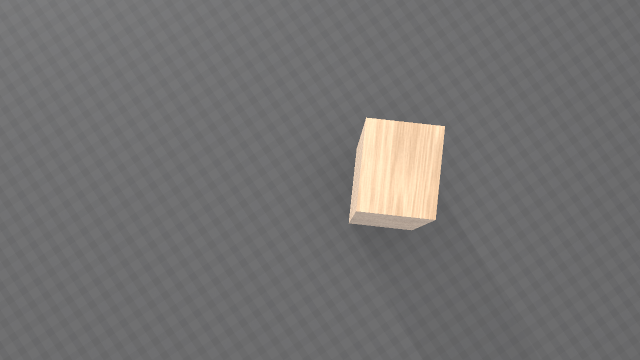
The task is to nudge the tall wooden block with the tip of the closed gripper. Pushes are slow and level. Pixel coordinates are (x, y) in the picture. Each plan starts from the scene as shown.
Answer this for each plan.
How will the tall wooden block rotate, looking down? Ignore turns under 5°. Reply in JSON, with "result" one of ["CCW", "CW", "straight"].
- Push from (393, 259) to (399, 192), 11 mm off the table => {"result": "CCW"}
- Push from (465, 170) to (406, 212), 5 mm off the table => {"result": "CW"}
